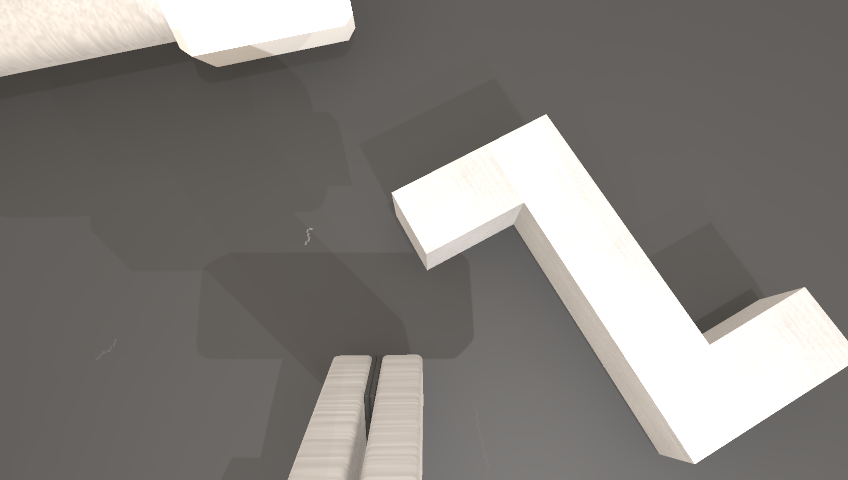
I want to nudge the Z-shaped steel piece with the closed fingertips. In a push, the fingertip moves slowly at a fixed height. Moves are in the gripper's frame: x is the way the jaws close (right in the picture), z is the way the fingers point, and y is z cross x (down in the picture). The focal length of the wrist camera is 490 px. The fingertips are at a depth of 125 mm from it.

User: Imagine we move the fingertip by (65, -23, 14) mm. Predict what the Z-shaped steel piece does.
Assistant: It slides along with almost no turn.

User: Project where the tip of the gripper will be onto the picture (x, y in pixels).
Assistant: (619, 272)

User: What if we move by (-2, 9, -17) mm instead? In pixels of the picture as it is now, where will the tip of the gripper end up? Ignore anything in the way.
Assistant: (365, 455)

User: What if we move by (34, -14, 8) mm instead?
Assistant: (509, 312)
